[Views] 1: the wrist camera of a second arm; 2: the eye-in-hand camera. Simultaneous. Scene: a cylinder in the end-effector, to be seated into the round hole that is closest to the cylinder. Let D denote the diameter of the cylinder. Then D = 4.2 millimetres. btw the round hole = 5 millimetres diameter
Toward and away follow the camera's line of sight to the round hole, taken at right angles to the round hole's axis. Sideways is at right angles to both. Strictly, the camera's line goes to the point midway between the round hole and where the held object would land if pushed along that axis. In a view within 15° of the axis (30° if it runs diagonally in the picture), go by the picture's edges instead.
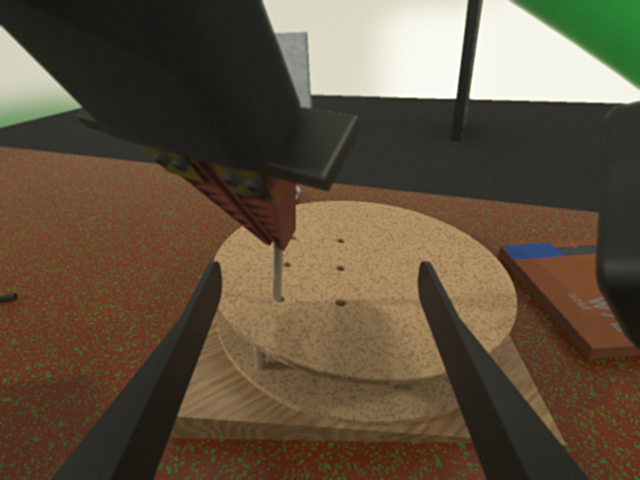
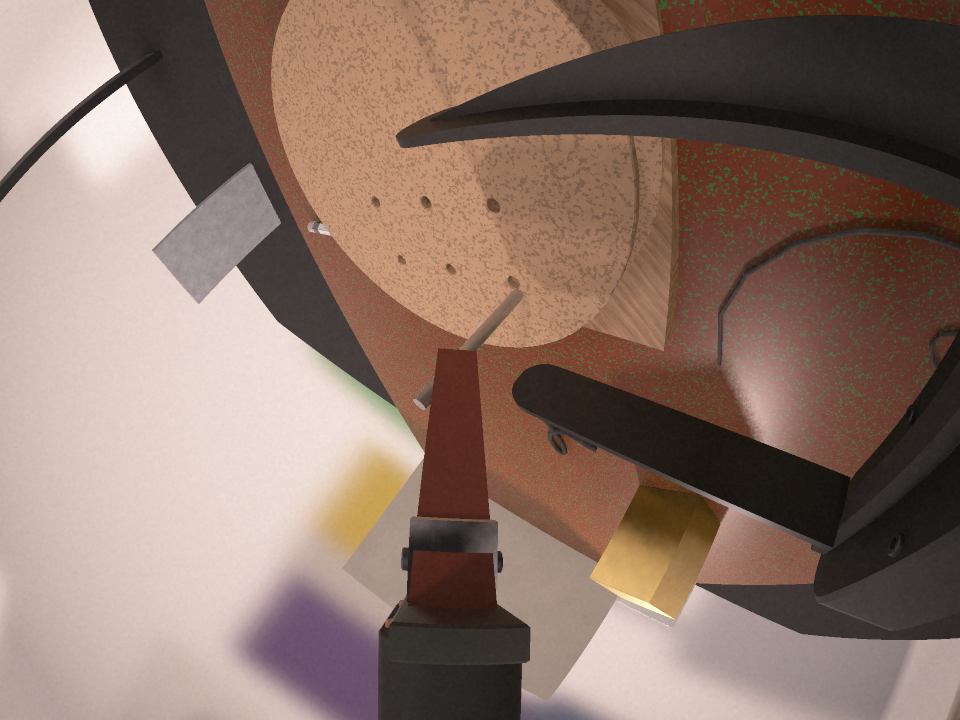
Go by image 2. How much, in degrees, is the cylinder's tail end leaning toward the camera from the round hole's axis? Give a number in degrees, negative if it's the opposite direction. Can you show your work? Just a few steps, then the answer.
If it were straight, the cylinder would be seen about 52° from end-on
It's seen about 50° from end-on
Its tail end leans 52 - 50 = 2° toward the camera, so its tip points away from the camera
Answer: 2
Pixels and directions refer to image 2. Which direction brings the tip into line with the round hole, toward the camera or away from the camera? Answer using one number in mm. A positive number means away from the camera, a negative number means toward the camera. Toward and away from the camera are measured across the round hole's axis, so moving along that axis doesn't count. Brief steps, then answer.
Image 2: tip at (520, 292), round hole at (512, 282)
Image 1: tip at (277, 299), round hole at (279, 298)
Let g be the gap along the axis, d the offset away from image 2's camera, and s the offset to the right in image 2
s ≈ 3.9 mm
In image 2 it looks 0.6 mm out along the axis: 0.79 g + 0.61 d - 0.01 s = 0.6
In image 1 it looks -1.3 mm across the axis (right is positive): -0.64 d - 0.77 s = -1.3
Solving: g = 2.9 mm, d = -2.7 mm
Answer: 2.7
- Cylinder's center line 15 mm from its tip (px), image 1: (277, 273)
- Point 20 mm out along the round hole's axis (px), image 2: (478, 320)
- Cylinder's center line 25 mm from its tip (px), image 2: (476, 340)
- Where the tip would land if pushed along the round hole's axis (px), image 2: (524, 287)
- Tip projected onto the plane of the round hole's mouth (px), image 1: (277, 304)
